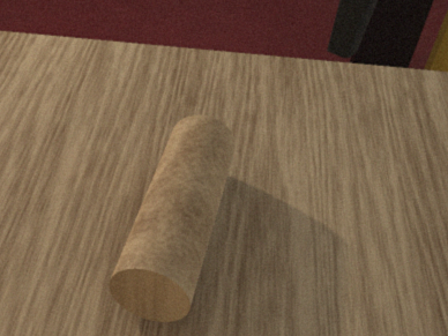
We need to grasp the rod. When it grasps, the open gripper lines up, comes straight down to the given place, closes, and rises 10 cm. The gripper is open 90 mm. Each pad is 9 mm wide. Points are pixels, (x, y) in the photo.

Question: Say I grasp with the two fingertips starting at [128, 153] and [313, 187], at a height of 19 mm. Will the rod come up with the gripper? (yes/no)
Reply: yes
